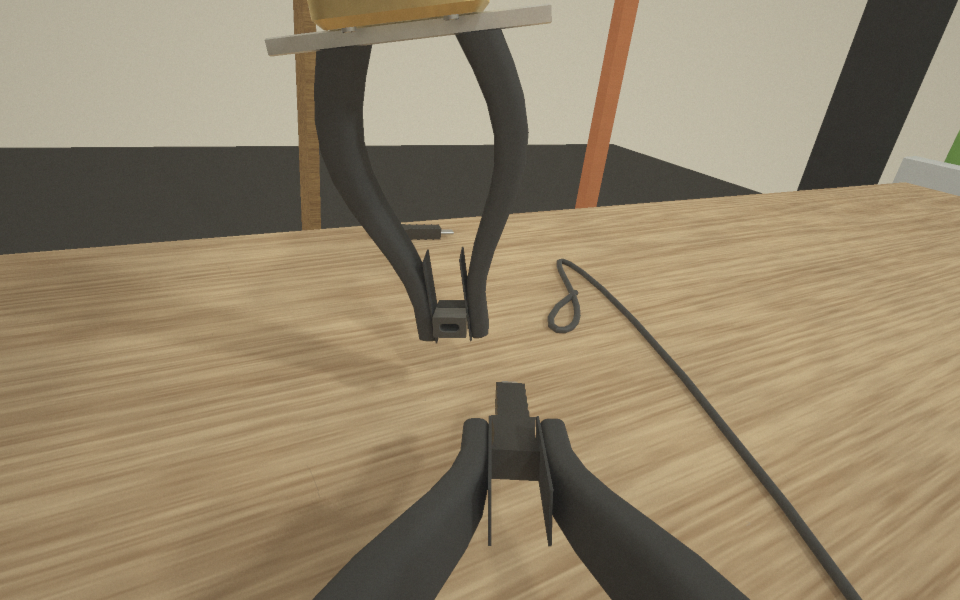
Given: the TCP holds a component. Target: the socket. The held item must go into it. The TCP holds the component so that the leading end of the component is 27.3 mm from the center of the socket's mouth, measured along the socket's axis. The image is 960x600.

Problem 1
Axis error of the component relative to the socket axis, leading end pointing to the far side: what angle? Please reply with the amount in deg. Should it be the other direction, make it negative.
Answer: 6
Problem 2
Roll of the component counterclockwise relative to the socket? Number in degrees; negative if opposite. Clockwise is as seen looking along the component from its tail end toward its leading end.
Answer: -3
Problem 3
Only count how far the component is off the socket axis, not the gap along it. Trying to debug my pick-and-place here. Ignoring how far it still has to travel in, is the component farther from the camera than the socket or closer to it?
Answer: Farther
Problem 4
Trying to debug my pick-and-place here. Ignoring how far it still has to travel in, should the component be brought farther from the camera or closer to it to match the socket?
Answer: Closer
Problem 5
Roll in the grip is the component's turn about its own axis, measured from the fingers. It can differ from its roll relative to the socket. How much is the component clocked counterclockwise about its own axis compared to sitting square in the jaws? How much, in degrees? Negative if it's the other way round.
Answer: -3
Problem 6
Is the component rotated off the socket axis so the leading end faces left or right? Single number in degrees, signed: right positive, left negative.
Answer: -1
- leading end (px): [508, 383]
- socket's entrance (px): [449, 327]
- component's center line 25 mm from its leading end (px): [511, 411]
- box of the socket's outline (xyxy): [439, 324, 458, 331]
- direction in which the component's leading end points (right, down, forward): [0.02, -0.22, 0.97]
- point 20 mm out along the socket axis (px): [444, 346]
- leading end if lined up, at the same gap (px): [441, 354]
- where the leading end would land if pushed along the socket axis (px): [509, 354]
